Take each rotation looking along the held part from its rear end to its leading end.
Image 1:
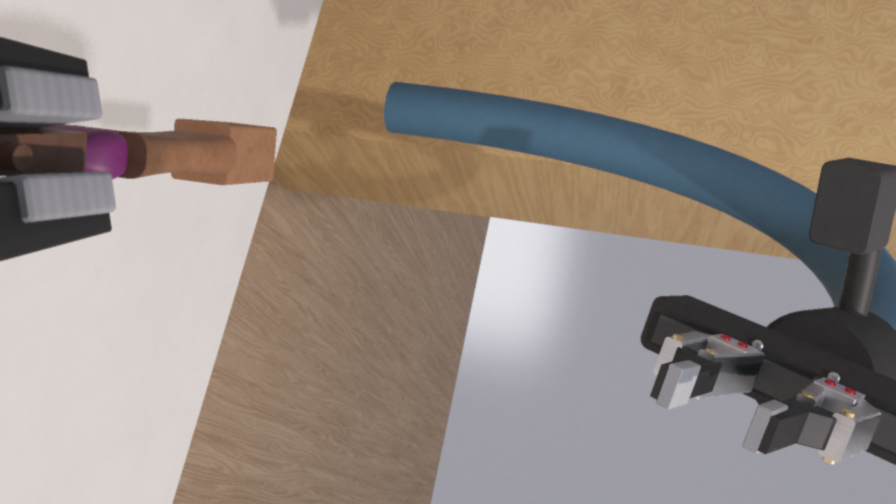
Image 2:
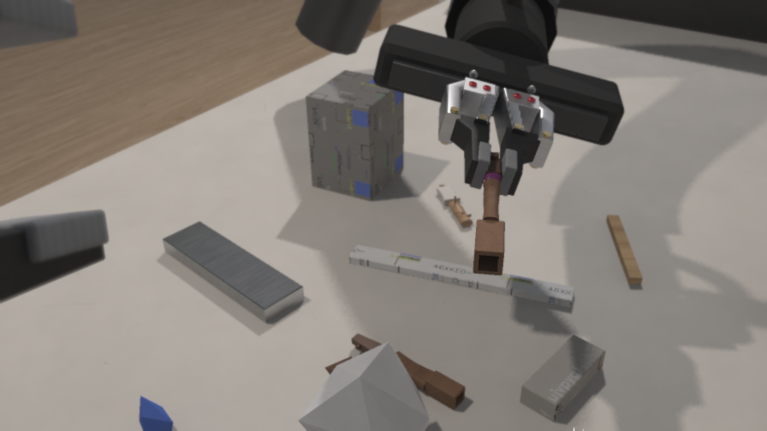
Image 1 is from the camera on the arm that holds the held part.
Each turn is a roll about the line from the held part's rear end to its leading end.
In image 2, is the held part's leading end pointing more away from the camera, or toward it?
Toward

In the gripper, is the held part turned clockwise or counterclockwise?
Clockwise
